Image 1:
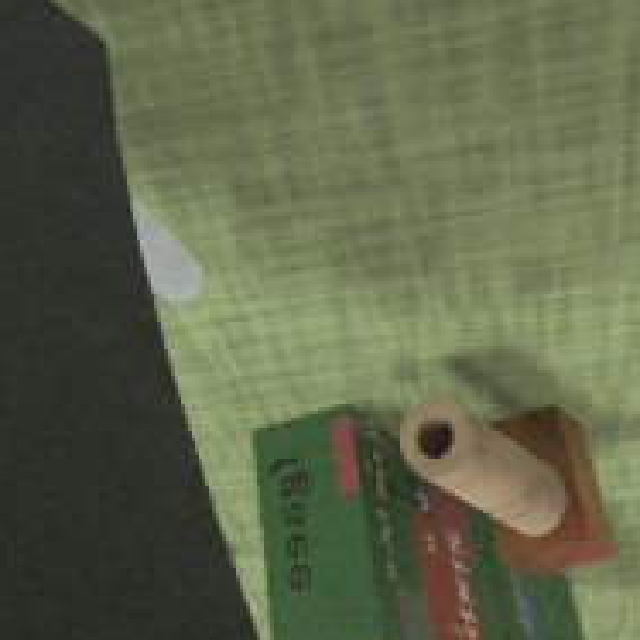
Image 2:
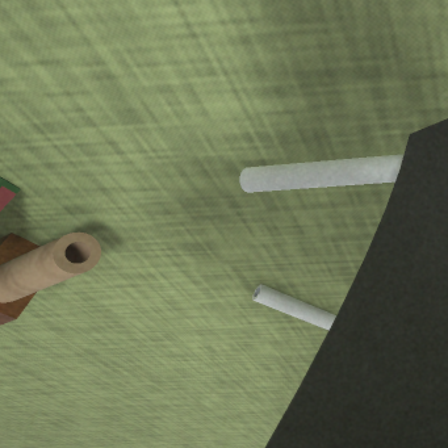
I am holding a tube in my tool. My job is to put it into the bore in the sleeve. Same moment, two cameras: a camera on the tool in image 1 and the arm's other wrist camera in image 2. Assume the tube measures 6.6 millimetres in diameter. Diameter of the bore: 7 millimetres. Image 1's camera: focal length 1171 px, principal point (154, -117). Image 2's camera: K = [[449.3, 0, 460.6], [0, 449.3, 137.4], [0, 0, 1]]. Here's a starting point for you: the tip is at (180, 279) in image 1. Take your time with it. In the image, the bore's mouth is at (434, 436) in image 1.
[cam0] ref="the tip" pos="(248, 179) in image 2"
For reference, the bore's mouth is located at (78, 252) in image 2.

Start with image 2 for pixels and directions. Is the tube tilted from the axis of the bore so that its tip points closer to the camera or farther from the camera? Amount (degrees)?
3.7° closer
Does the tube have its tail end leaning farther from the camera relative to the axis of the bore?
yes
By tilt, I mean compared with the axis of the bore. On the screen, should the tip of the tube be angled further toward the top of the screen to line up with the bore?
No
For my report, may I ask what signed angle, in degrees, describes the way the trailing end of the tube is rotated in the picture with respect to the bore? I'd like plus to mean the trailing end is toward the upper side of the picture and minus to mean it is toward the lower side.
-16.2°
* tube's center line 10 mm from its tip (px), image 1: (153, 252)
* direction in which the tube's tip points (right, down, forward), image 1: [0.37, 0.59, 0.72]
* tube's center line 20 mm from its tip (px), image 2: (316, 174)
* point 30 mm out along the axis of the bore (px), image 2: (140, 225)
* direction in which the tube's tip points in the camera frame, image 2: [-0.97, 0.09, 0.22]
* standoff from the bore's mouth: 73 mm
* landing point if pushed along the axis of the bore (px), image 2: (78, 253)
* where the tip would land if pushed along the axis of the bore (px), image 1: (435, 436)
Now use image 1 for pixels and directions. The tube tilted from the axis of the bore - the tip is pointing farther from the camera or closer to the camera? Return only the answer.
farther
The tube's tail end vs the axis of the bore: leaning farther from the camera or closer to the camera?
closer
